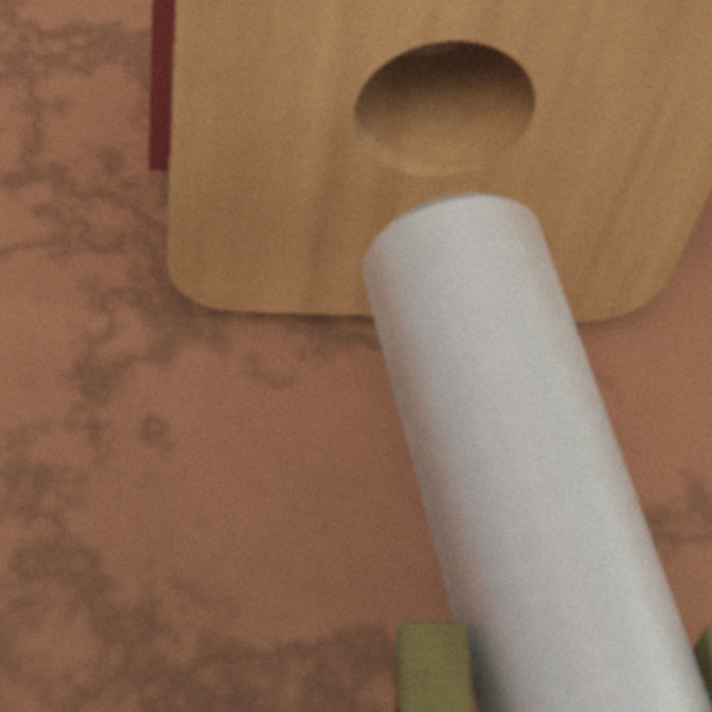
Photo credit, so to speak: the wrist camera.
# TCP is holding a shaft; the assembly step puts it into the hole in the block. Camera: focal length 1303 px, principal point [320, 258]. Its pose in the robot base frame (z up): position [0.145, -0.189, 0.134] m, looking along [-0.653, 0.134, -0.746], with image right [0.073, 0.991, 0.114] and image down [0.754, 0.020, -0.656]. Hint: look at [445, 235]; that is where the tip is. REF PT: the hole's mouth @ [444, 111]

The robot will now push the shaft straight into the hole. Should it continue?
Not yet. Swing the shaft's back end 7 degrees to the left and 10 degrees toward the viewer, pivoting on its tip. Move the shaft 2.1 mm to the right and 4.1 mm toward the viewer. Then slide it straight in.
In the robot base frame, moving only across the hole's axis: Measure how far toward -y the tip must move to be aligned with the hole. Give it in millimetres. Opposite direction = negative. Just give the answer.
-0.8
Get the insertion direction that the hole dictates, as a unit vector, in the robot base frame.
[-1.00, 0.02, 0.00]
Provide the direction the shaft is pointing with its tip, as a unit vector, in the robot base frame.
[-0.98, -0.15, 0.13]
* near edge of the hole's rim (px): [433, 42]
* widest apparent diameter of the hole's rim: 183 px
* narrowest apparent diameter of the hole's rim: 132 px
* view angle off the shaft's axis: 59 degrees
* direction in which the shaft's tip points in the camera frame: [-0.21, -0.83, 0.52]
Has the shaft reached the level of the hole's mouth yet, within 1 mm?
no
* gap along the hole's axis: 14.3 mm
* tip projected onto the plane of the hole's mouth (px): [430, 140]
